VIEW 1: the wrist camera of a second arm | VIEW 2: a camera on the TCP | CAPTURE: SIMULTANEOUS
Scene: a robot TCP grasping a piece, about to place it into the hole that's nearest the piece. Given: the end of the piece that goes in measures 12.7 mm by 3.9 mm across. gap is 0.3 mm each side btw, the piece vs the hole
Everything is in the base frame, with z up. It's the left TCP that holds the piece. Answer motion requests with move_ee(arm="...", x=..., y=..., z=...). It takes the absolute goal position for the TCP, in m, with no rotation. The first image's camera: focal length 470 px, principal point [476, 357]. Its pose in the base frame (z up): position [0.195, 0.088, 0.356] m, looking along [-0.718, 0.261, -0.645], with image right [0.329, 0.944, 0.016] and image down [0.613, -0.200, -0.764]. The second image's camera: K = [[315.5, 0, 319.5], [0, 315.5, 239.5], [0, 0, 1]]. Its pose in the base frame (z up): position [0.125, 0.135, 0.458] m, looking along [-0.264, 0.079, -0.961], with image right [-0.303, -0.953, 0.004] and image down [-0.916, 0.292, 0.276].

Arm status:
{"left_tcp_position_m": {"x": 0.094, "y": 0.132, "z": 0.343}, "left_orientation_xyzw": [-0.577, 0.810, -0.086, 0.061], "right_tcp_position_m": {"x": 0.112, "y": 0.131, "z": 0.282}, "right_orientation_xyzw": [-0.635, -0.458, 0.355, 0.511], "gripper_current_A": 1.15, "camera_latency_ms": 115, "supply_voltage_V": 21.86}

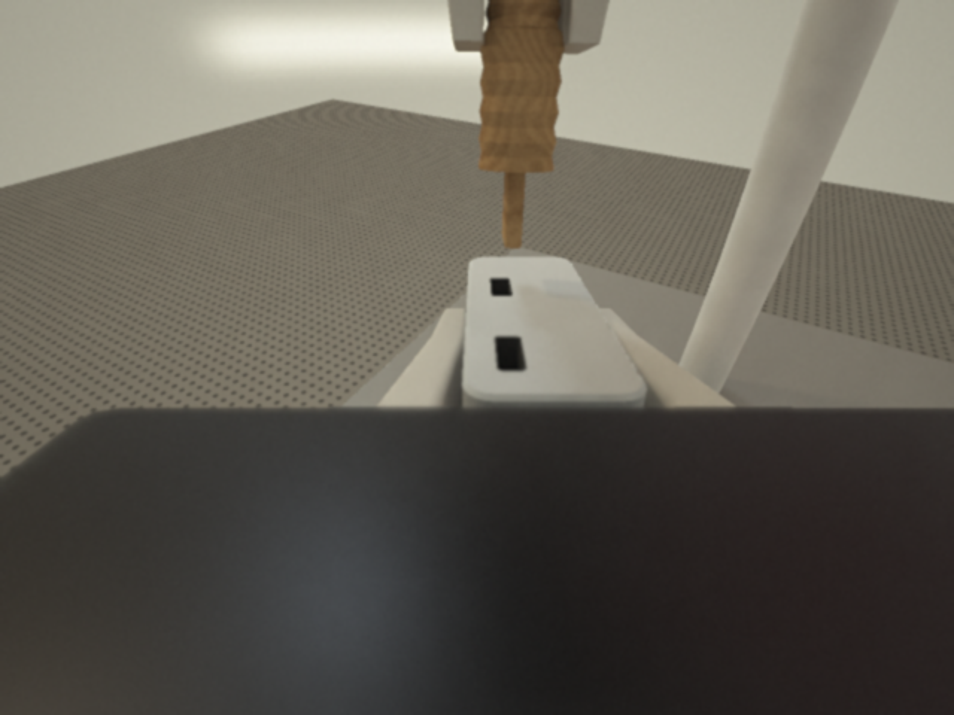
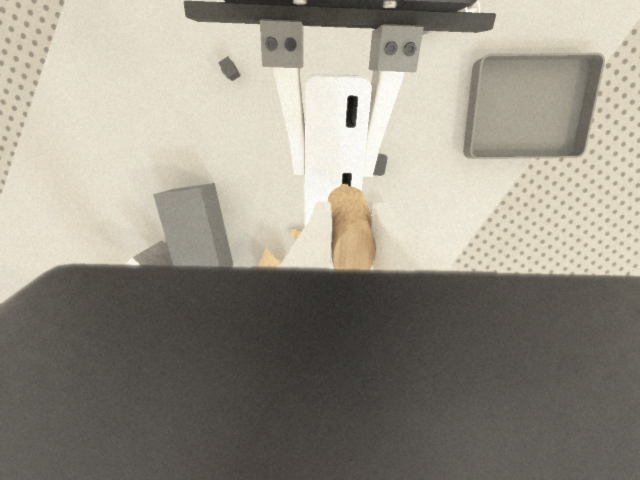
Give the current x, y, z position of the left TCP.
{"x": 0.094, "y": 0.132, "z": 0.343}

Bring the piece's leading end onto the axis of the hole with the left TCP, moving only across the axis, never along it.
move_ee(arm="left", x=0.095, y=0.129, z=0.343)
